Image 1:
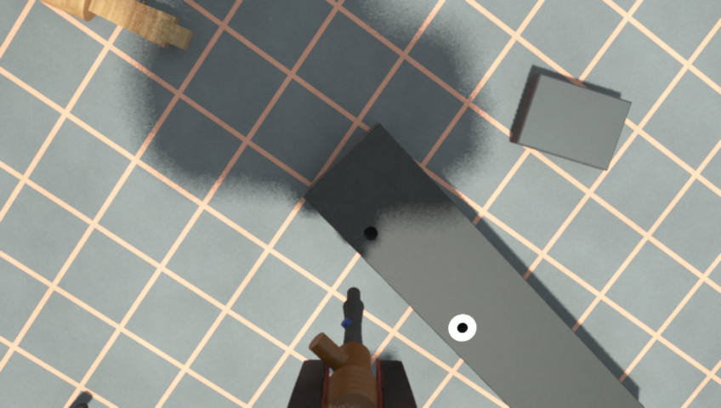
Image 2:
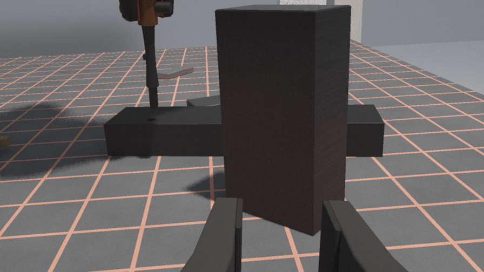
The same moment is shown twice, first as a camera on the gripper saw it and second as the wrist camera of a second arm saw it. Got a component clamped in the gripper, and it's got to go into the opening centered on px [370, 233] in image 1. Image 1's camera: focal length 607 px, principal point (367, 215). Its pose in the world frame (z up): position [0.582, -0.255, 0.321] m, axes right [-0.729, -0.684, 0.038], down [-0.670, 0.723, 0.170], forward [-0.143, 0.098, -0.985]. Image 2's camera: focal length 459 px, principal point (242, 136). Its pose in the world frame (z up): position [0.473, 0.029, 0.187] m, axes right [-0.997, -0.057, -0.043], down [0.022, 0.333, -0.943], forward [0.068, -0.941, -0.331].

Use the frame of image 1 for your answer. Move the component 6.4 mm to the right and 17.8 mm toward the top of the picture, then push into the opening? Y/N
No. Tilt the component's rear end 6° toward the top of the picture, pivoting on its tip. Then make that move, and push it straight in.
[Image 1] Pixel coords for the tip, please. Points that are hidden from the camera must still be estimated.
(353, 291)
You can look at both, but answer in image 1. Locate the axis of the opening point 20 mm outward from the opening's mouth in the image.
(373, 245)
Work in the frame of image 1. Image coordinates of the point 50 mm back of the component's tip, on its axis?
(352, 366)
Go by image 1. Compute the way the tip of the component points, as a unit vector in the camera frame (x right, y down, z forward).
[-0.02, -0.28, 0.96]
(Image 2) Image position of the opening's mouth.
(150, 119)
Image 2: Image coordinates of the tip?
(154, 107)
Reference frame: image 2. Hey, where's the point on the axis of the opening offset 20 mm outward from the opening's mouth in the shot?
(147, 87)
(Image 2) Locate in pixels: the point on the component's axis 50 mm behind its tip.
(147, 16)
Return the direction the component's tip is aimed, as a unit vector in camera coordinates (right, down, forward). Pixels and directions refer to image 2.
[-0.01, 0.91, 0.42]
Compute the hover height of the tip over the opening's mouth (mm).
12.1 mm
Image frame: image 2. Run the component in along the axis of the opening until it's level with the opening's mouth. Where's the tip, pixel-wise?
(156, 128)
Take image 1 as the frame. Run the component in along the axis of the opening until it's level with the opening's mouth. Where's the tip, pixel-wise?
(353, 281)
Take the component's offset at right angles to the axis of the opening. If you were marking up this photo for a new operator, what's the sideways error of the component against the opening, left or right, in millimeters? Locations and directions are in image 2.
Right, 2.6 mm
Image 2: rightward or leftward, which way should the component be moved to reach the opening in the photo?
leftward
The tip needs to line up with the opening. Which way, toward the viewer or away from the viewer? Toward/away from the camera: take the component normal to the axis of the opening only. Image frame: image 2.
away
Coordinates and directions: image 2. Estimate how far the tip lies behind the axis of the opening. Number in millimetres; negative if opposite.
-18.8
